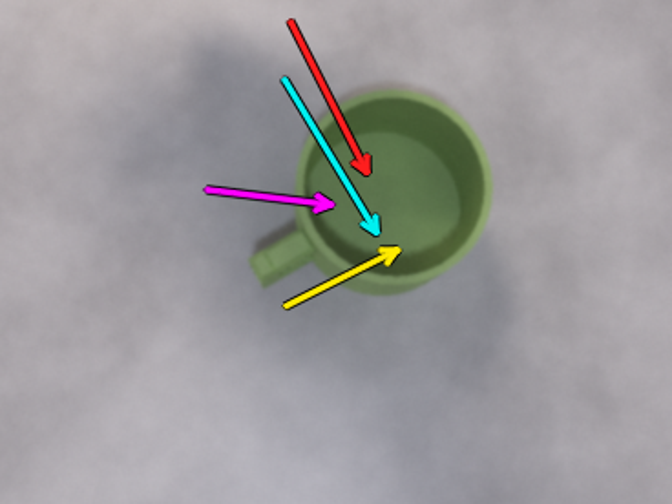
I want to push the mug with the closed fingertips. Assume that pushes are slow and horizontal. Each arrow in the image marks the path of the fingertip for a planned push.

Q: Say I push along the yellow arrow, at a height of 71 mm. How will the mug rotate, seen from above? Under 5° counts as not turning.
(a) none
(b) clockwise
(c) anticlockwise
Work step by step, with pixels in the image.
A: The push goes from (285, 306) to (397, 250).
In the image, it goes mostly right.
The center of mass is at (375, 207). Projected to the push's height, it's at (381, 194).
The push's line passes below the center of mass.
Pushing right, below the center of mass, turns it counterclockwise.
Answer: c
